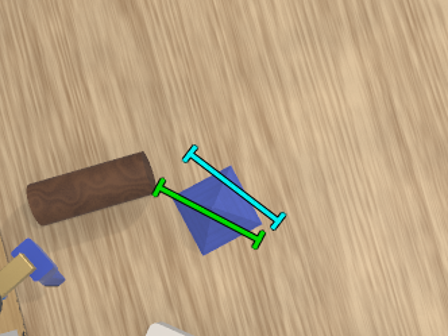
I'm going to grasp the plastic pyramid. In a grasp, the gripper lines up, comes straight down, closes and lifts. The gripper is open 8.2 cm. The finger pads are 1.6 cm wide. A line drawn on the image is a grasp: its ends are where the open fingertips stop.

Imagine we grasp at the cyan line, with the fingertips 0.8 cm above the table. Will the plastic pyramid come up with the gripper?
No.
